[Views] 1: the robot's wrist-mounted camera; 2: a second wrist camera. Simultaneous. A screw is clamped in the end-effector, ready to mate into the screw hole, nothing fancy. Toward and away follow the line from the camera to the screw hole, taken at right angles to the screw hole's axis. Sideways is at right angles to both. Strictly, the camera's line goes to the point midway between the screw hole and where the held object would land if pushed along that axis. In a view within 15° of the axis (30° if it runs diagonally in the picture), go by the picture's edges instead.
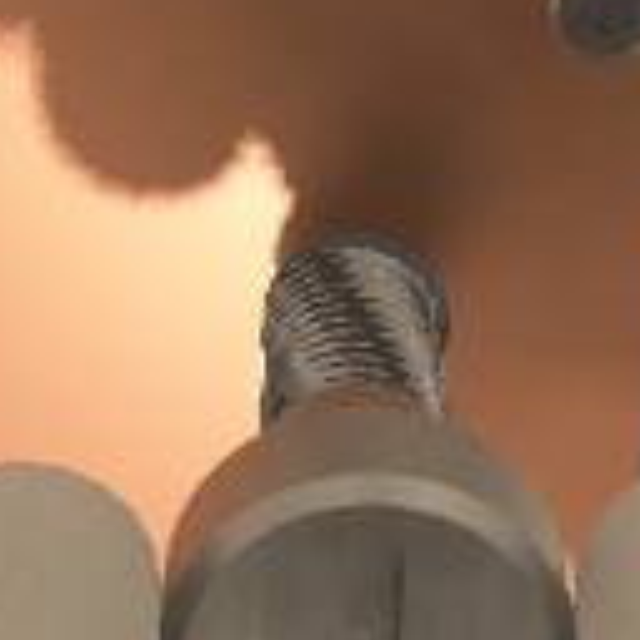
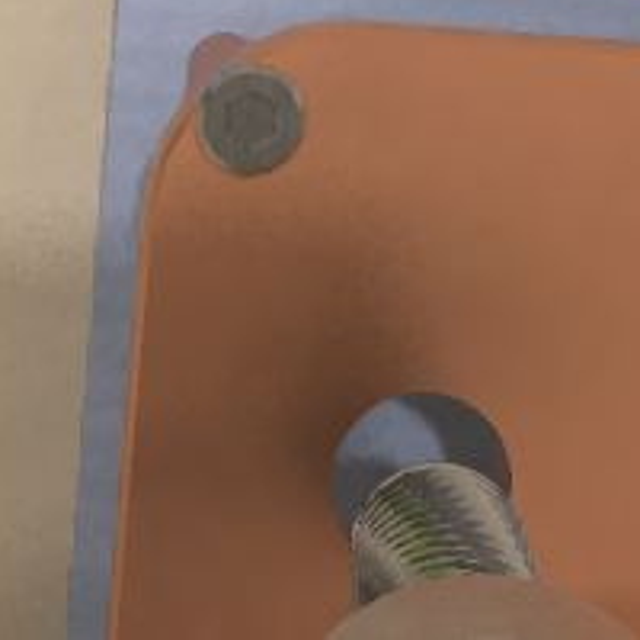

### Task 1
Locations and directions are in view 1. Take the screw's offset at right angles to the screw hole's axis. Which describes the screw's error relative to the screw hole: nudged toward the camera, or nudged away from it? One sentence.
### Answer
It's nudged toward the camera.
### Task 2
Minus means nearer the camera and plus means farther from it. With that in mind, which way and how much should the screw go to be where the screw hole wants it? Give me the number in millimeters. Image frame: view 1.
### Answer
+1.9 mm
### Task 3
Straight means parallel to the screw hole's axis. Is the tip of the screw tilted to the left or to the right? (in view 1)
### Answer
The tip is tilted to the left.
